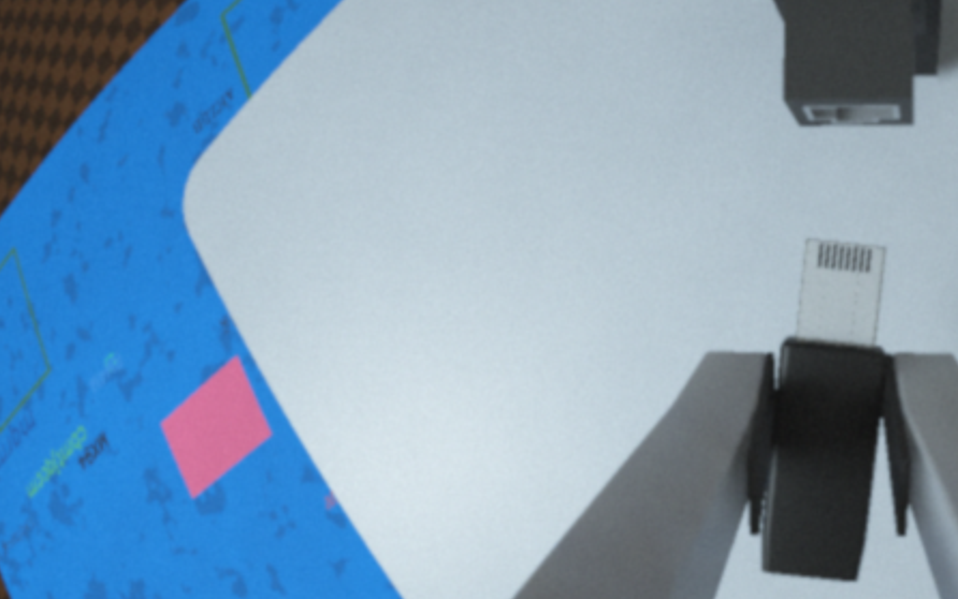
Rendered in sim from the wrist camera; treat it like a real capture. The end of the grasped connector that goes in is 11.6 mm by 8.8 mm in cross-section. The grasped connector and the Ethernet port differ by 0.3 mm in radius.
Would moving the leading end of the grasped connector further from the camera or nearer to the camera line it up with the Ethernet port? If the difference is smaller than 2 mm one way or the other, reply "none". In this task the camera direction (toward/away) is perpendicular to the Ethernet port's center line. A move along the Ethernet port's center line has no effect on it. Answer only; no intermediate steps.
none
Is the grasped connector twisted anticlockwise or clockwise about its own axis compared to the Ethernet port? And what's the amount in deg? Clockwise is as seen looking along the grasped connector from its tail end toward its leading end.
clockwise, 6°
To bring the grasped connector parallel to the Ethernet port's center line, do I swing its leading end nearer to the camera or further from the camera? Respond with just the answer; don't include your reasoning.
further
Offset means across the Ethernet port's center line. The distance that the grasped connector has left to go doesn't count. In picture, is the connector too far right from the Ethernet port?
No
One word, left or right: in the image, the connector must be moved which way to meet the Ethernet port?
right
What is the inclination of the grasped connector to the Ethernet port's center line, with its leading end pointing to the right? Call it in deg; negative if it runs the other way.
6
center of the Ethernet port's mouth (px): [852, 112]
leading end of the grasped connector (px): [845, 243]
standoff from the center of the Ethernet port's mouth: 19.7 mm
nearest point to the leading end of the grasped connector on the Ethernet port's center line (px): [852, 243]
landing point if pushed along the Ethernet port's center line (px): [846, 113]
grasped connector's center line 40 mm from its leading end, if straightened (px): [844, 511]
